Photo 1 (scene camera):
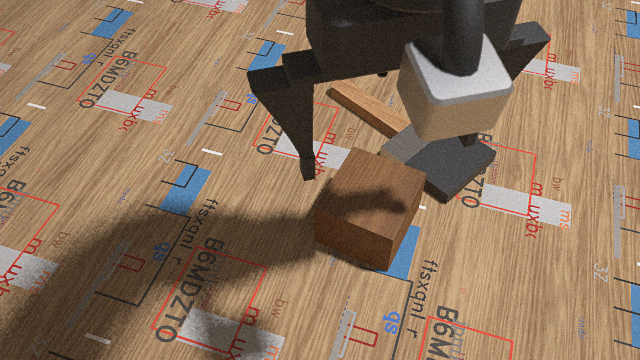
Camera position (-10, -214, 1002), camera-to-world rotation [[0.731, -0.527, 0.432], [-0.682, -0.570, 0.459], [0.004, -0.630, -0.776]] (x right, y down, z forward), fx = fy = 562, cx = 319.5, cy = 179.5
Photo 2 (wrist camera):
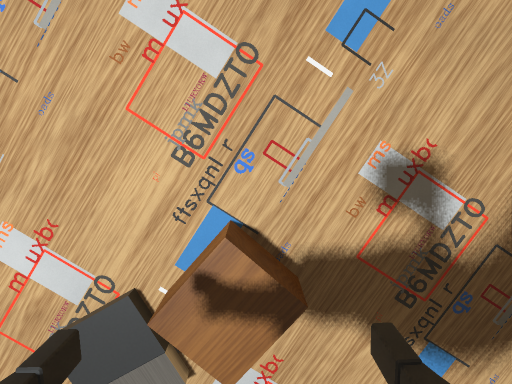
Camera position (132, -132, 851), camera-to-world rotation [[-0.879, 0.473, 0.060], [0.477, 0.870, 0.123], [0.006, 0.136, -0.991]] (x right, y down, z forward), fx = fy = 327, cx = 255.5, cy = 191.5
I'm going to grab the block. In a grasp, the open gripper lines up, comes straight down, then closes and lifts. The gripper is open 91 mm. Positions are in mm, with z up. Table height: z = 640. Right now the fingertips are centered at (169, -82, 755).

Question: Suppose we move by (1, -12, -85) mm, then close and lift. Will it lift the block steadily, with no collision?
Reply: No.

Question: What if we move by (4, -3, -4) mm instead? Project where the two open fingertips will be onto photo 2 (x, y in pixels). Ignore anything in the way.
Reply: (72, 335) and (350, 329)

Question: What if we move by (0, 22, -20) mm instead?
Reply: (140, 359) and (376, 355)

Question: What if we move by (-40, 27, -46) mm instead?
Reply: (239, 293) and (438, 289)
